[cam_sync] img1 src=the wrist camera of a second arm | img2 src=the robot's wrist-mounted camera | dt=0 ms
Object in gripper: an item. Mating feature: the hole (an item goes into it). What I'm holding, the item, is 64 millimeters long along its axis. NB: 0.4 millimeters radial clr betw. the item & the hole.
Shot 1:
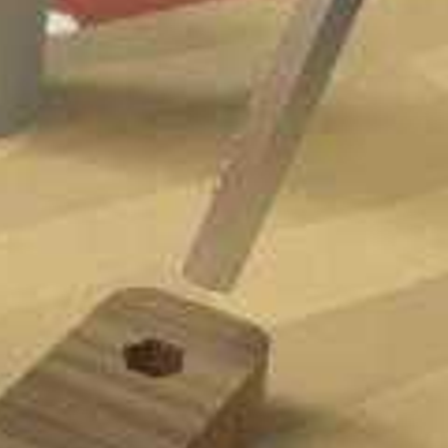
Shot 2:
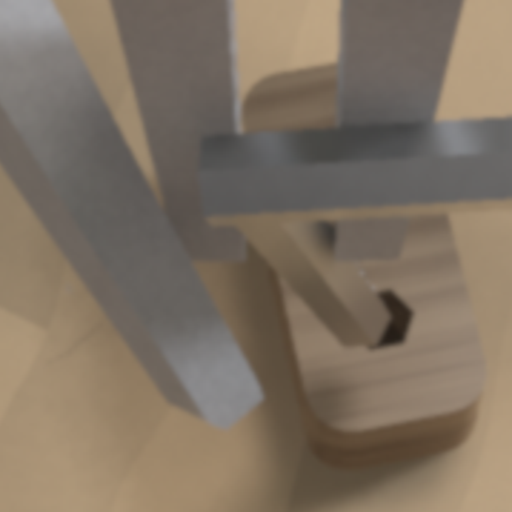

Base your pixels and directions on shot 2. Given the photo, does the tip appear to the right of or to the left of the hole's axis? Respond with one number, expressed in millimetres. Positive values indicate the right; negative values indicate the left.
-2.2
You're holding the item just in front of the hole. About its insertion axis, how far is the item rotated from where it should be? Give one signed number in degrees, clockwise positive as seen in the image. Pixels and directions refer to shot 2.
+12°
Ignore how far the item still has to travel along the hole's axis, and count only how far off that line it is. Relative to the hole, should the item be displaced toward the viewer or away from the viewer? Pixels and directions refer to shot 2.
Away from the viewer
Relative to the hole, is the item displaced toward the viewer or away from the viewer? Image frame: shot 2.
Toward the viewer
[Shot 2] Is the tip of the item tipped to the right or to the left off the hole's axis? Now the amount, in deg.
8 degrees right
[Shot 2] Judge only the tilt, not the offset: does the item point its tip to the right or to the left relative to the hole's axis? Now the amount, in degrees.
8 degrees right
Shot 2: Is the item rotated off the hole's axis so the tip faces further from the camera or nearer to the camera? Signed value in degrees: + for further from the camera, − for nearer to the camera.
16
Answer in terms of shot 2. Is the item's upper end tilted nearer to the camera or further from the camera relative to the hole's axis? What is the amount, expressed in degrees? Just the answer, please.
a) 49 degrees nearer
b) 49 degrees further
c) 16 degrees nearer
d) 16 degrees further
c
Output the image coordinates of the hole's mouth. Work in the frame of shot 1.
(155, 358)
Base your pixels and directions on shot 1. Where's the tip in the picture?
(207, 278)
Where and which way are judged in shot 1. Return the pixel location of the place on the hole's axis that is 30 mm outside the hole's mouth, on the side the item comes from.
(176, 98)
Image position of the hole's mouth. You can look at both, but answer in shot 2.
(380, 319)
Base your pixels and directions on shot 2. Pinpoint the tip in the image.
(359, 319)
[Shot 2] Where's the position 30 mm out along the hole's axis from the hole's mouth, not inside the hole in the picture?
(394, 179)
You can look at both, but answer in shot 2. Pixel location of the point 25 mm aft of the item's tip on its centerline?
(324, 273)
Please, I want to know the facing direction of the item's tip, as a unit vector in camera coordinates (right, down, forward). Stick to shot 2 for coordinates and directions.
[0.13, -0.01, 0.99]
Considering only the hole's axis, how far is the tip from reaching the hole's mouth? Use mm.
9.2 mm
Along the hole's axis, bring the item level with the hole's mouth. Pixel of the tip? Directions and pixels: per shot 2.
(356, 356)
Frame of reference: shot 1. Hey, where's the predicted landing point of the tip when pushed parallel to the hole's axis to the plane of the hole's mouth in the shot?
(199, 352)
